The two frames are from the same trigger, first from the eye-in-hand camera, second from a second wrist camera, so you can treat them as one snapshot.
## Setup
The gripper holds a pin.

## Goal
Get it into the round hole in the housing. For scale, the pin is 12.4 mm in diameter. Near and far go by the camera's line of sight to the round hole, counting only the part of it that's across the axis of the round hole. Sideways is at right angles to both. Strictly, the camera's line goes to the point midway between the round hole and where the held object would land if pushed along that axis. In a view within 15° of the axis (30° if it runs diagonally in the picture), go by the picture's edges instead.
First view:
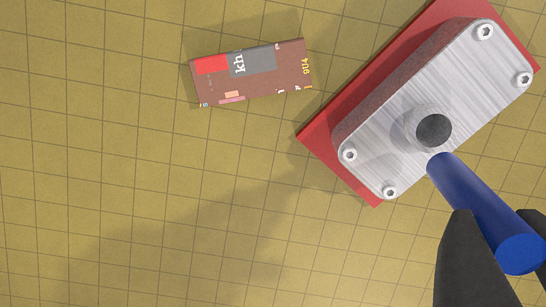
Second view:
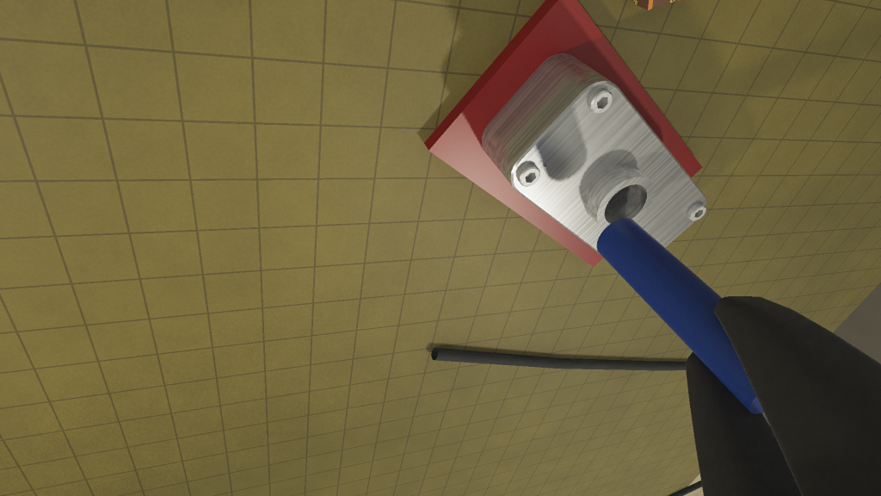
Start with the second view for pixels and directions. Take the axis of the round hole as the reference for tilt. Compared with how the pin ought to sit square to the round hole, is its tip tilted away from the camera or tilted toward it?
Away from the camera
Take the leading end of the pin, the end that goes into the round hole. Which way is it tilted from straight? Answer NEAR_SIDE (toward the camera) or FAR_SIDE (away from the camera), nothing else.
FAR_SIDE
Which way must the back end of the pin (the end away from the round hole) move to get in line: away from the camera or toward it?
Away from the camera
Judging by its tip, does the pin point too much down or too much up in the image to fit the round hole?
down
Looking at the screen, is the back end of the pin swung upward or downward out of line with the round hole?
upward
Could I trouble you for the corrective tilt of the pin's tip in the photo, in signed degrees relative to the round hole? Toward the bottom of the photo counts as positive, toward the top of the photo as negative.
-2°
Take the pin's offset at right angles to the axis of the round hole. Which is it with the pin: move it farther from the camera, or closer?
Move it farther from the camera, 7 mm.
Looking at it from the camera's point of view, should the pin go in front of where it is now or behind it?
behind
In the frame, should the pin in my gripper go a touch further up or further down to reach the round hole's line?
up
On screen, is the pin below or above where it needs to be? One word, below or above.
below
